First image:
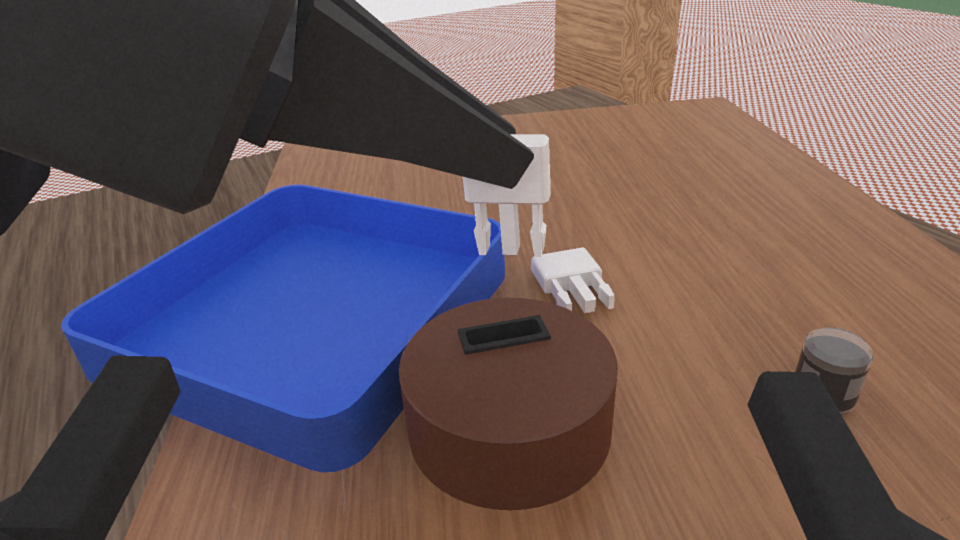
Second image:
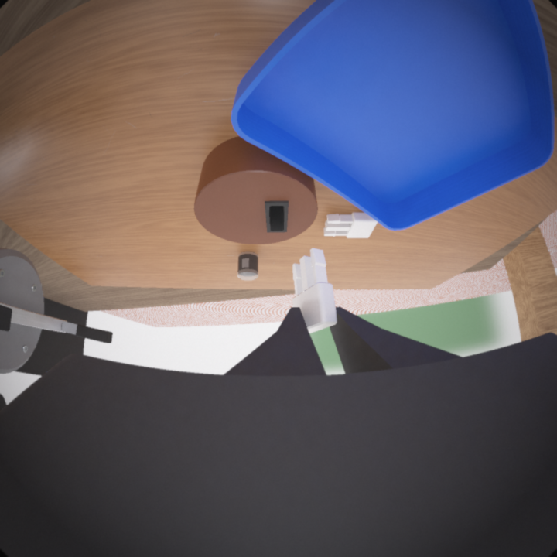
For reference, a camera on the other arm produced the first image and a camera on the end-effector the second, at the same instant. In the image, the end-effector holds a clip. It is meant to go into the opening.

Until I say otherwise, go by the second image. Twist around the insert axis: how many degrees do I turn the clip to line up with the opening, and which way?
26°, counterclockwise

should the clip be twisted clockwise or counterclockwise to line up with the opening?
counterclockwise

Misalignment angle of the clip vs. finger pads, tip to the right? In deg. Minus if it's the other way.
-3

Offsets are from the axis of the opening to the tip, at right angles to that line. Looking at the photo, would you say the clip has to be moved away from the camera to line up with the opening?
No

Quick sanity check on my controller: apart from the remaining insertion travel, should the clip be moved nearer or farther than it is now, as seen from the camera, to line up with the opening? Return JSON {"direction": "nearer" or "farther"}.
{"direction": "nearer"}

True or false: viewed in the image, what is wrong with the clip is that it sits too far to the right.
True

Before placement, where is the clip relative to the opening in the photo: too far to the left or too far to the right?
It's too far to the right.

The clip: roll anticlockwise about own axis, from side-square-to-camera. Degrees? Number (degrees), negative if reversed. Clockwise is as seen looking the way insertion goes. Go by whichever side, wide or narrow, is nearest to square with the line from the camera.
-35

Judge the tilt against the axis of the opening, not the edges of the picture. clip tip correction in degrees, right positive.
2

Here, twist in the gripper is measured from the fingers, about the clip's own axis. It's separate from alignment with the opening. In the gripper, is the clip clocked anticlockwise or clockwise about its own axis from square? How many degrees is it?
clockwise, 26°

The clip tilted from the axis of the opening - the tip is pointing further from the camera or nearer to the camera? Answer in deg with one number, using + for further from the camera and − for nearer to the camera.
+2

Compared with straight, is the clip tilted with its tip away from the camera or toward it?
It's tilted with its tip away from the camera.

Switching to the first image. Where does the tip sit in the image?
[511, 250]

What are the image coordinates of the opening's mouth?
[503, 331]

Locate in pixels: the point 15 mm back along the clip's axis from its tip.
[509, 216]

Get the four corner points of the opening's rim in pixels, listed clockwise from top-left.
[464, 330], [536, 318], [543, 332], [469, 345]

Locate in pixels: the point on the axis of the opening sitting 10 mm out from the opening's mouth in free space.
[502, 310]

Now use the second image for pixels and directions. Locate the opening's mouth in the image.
[276, 219]

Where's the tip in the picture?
[307, 258]

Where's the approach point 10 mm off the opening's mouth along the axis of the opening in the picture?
[277, 232]

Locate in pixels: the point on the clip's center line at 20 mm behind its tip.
[310, 287]

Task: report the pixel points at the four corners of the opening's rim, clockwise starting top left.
[268, 205], [284, 205], [283, 230], [270, 231]

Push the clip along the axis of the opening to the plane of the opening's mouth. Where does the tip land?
[304, 226]

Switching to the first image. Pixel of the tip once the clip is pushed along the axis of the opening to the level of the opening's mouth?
[512, 301]
